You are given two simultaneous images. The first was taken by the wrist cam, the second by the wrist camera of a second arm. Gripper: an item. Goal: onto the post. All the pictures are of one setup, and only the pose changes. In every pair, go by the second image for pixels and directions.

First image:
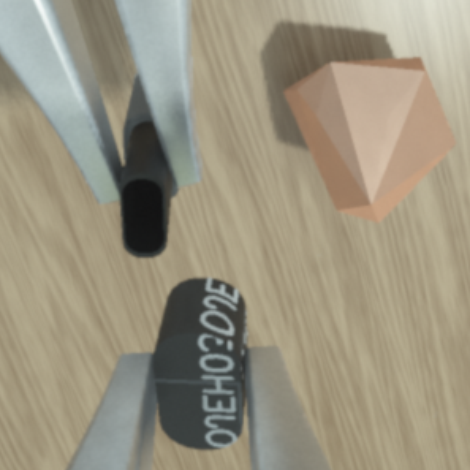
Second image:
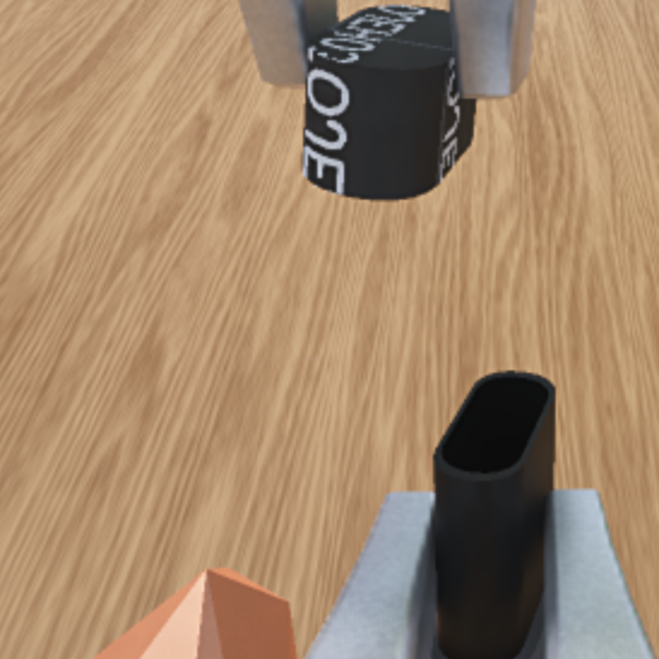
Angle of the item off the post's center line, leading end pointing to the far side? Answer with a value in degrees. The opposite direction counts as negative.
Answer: 3

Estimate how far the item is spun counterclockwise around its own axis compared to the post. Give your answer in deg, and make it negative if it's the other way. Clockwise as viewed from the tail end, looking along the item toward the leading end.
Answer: 3
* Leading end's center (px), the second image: [392, 154]

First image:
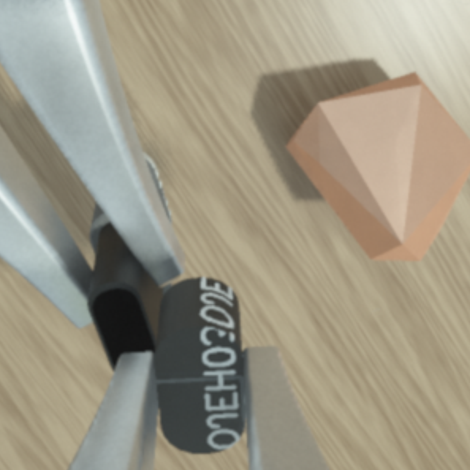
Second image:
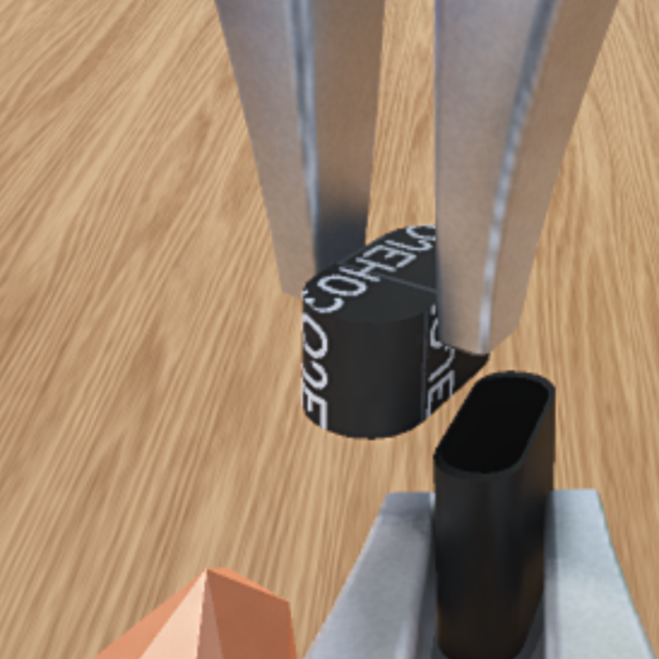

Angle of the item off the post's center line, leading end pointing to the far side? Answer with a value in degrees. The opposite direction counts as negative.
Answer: 1

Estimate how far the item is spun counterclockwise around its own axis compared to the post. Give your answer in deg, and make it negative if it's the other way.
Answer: -12
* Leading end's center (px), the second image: [401, 377]

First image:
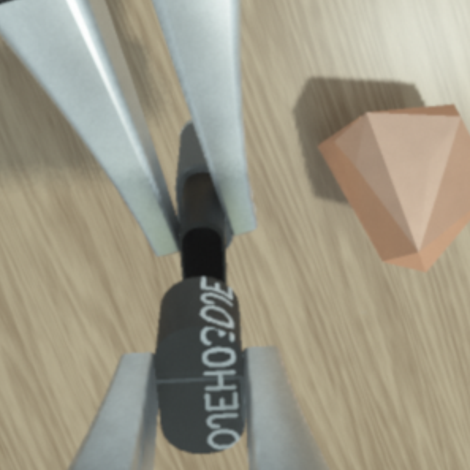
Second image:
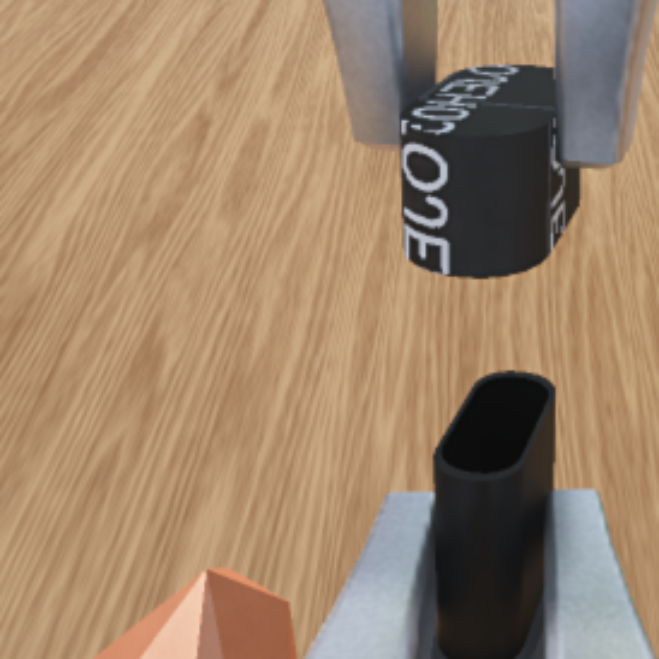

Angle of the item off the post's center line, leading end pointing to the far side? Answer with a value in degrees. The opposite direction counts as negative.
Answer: 0

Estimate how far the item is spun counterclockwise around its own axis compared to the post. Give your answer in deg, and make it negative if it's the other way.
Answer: 0
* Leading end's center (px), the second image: [496, 225]

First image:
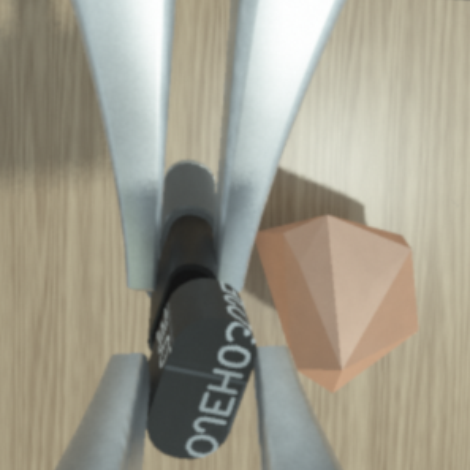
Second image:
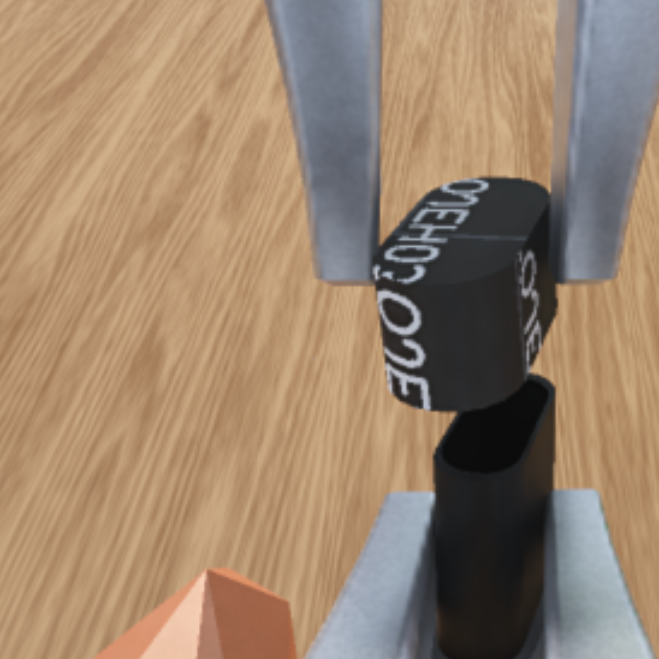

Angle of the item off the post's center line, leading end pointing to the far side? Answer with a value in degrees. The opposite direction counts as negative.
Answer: 1

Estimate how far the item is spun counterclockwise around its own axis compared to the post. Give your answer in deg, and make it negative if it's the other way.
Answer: 0
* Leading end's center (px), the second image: [477, 342]
